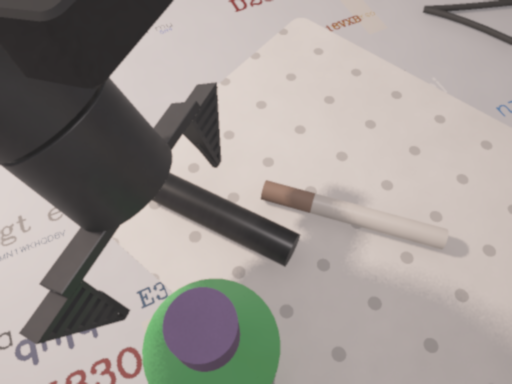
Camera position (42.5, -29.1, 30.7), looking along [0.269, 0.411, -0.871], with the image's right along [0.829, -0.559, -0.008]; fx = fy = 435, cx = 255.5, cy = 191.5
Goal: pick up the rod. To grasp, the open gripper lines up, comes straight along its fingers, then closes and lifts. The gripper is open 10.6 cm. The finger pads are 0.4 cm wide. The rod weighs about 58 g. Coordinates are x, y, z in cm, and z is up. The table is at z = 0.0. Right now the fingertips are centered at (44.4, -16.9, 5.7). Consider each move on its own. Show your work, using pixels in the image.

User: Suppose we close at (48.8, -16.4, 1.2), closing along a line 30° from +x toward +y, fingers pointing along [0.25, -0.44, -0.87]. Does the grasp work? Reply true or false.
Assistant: Open fingertips: (197, 283) and (264, 168)
Their height above the table: 1.2 cm
Way in: clear.
The fingers overlap it by 1.8 cm from their tips.
Width at the pads: 2.5 cm
Once gripped, the pads press on it head-on.
Weight: about 58 g
Center of mass: (220, 215)
The pads can hold that.
Answer: true

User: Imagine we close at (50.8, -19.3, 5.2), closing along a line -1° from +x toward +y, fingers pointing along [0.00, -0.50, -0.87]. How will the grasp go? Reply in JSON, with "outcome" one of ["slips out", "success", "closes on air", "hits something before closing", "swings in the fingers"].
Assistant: Open fingertips: (210, 255) and (343, 174)
Their height above the table: 5.2 cm
Way in: clear.
Between the pads: nothing. They close 2.9 cm short of it.
Answer: {"outcome": "closes on air"}

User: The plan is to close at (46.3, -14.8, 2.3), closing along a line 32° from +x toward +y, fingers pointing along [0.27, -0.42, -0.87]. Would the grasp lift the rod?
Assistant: Open fingertips: (154, 281) and (223, 160)
Their height above the table: 2.3 cm
Way in: clear.
The fingers overlap it by 0.5 cm from their tips.
They meet a corner or a slope.
That's too steep for friction to hold.
Answer: No

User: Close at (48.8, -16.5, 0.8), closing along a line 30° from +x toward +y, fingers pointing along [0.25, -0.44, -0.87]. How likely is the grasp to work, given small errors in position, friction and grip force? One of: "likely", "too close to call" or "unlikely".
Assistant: Open fingertips: (200, 286) and (266, 171)
Their height above the table: 0.8 cm
Way in: clear.
The fingers overlap it by 2.1 cm from their tips.
Width at the pads: 2.5 cm
Once gripped, the pads press on it head-on.
Weight: about 58 g
Center of mass: (220, 215)
The pads can hold that.
Answer: likely

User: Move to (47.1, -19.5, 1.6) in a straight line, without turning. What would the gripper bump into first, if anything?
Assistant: Path of the gripper's tip: (175, 232) to (237, 264)
Height above the table: 5.7 cm to 1.6 cm
After 4.1 cm, a finger hits the bottle at (181, 339).
Answer: The bottle

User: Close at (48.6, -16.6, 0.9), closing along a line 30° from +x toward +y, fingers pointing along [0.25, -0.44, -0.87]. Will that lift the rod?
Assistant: Open fingertips: (197, 287) and (264, 172)
Their height above the table: 0.9 cm
Way in: clear.
The fingers overlap it by 2.1 cm from their tips.
Width at the pads: 2.5 cm
Once gripped, the pads press on it head-on.
Weight: about 58 g
Center of mass: (220, 215)
The pads can hold that.
Answer: Yes.
